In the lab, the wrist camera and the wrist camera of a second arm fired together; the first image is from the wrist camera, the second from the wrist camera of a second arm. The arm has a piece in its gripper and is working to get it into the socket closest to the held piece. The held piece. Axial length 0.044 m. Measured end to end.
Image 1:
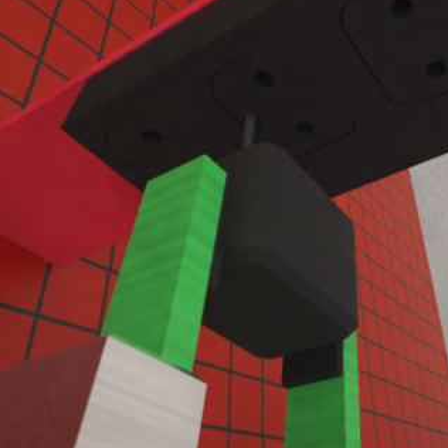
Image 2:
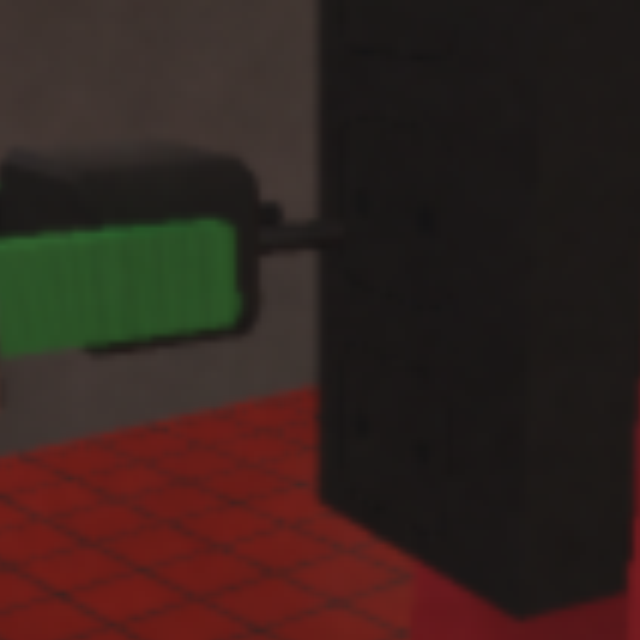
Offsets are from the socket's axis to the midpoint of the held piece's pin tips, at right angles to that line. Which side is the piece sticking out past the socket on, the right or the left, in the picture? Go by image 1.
left
